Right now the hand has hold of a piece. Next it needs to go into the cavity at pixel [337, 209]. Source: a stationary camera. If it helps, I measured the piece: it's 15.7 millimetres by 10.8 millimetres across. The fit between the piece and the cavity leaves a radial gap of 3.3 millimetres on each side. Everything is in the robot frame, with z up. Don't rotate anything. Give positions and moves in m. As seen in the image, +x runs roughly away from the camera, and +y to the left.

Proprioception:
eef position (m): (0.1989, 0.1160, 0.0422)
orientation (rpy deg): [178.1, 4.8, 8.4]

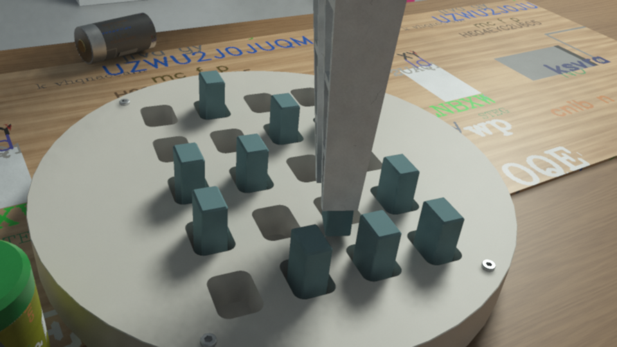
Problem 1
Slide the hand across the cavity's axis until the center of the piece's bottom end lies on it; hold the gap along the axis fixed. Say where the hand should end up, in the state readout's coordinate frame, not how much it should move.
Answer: (0.2127, 0.1151, 0.0422)
